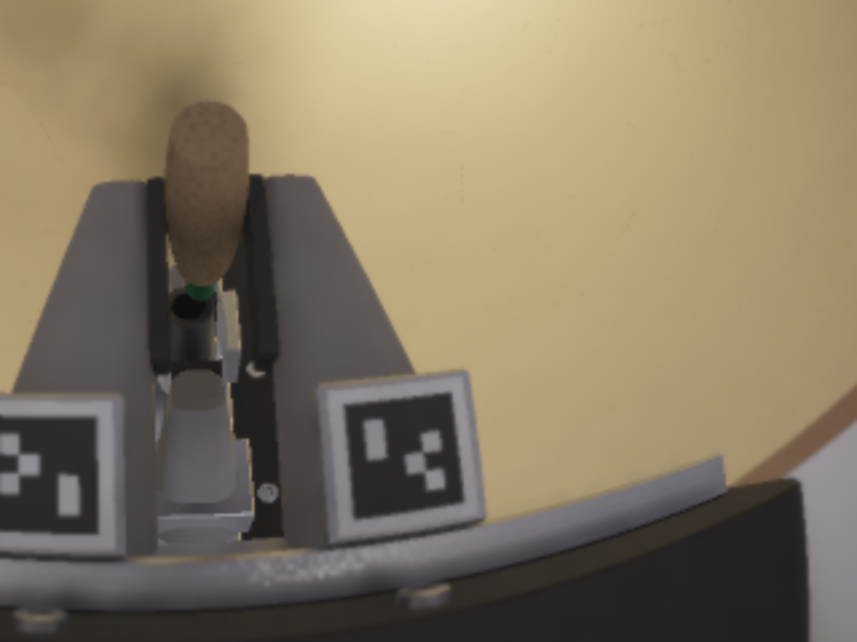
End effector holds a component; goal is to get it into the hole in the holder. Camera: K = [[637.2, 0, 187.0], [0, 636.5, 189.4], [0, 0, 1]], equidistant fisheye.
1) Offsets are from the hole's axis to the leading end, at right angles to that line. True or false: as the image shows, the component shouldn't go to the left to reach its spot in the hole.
False

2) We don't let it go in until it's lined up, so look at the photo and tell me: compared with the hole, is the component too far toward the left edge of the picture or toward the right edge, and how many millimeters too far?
Toward the right edge, 2.2 mm

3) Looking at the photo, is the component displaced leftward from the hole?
No

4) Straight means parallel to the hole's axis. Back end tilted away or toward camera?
toward

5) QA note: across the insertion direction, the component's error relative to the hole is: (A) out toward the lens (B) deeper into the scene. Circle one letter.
B
